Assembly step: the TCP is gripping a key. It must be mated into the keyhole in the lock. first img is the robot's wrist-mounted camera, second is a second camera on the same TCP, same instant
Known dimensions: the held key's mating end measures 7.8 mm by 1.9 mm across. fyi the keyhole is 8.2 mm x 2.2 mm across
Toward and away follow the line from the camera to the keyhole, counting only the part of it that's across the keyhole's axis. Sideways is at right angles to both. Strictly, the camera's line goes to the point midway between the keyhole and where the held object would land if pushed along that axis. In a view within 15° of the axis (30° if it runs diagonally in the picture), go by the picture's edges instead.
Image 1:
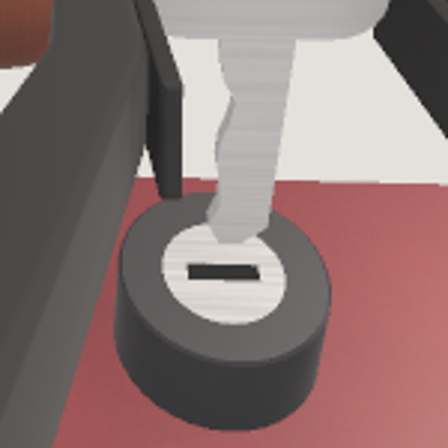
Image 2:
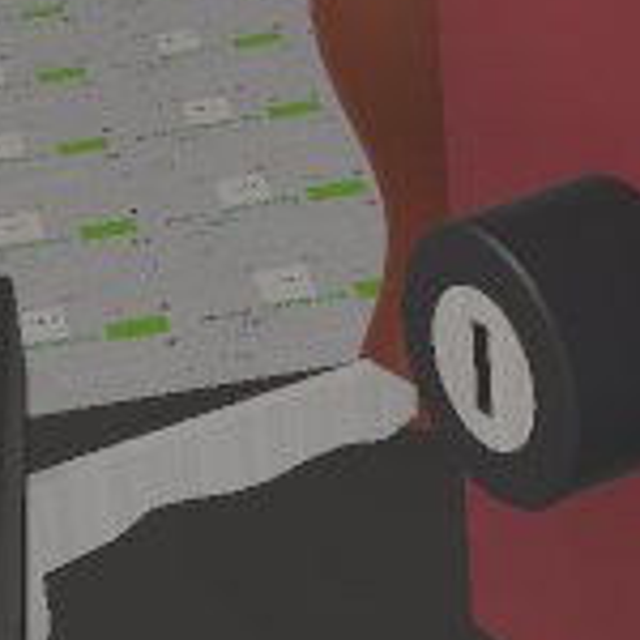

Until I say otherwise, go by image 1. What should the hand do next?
It's lined up and straight, so push it straight in.
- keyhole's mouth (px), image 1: [223, 272]
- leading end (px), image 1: [228, 236]
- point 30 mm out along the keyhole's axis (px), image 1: [246, 95]
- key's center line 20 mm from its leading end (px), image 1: [243, 116]
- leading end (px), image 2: [409, 395]
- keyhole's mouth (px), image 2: [482, 369]
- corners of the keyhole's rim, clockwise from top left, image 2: [472, 317], [488, 327], [493, 419], [476, 408]
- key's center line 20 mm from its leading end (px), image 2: [181, 475]
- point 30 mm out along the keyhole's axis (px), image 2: [143, 489]
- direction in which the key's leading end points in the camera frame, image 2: [0.92, -0.32, 0.22]
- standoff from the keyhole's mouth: 6.7 mm
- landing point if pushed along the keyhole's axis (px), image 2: [483, 369]
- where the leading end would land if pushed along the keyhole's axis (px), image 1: [223, 273]
